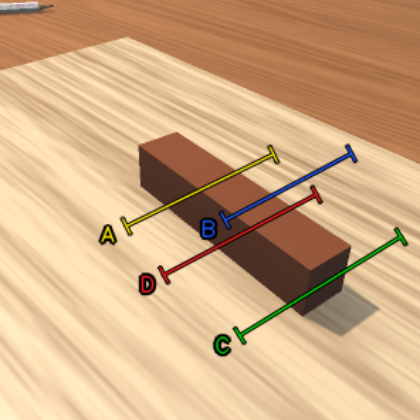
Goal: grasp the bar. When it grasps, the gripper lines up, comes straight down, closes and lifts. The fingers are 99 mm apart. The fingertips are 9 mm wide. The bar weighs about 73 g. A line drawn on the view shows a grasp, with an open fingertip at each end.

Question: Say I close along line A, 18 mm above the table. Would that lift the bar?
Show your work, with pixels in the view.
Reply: Open fingertips: (126, 226) and (273, 154)
Way in: clear.
The fingers overlap it by 8 mm from their tips.
Width at the pads: 25 mm
Once gripped, the pads press on it head-on.
Weight: about 73 g
Center of mass: (231, 211), 18 mm horizontally from the middle of where it's gripped
The pads can hold that.
Answer: Yes.
